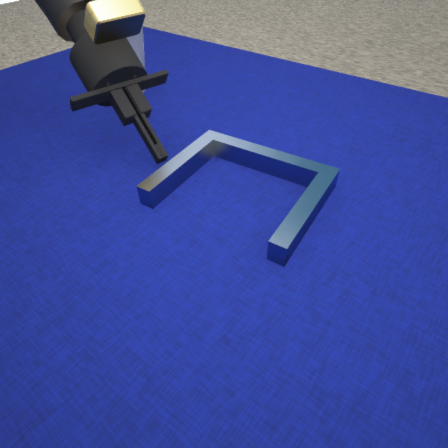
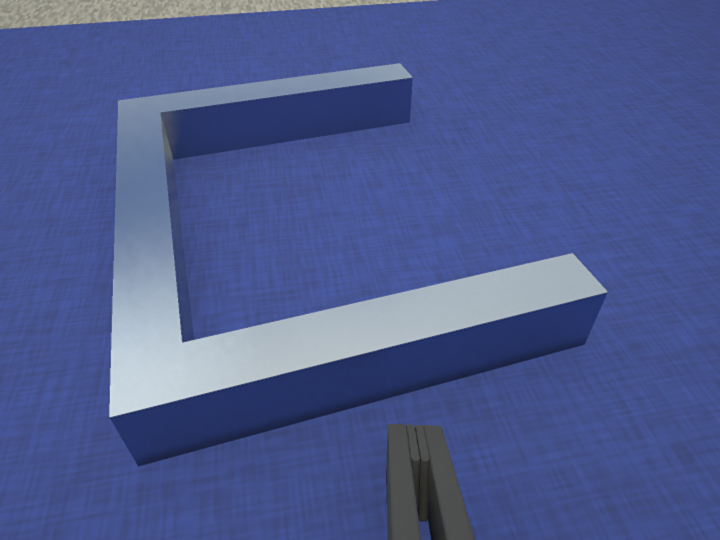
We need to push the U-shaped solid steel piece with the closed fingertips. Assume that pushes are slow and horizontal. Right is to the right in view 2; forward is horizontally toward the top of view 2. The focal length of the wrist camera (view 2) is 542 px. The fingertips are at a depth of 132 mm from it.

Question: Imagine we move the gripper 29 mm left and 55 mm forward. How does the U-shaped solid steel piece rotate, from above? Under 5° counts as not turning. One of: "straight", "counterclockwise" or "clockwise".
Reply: straight
